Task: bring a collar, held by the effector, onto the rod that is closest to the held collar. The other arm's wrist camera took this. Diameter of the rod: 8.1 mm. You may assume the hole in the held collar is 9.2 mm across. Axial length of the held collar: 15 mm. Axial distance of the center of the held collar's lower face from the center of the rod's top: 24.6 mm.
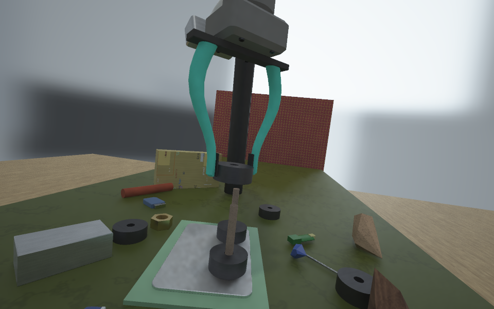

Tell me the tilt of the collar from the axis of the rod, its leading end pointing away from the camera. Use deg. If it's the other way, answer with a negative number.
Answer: -1
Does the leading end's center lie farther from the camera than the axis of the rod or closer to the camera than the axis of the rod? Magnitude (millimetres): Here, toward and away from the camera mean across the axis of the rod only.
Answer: Unclear from this view: somewhere between 4 mm closer and 9 mm farther. I'd look again from closer, or from another side.
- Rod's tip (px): [234, 205]
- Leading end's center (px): [232, 179]
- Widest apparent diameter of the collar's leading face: 39 px
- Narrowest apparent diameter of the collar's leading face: 8 px
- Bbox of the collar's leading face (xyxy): [212, 175, 251, 184]
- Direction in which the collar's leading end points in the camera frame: [-0.14, 0.99, 0.07]
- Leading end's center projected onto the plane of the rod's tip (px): [229, 204]
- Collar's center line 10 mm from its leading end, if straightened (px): [233, 170]
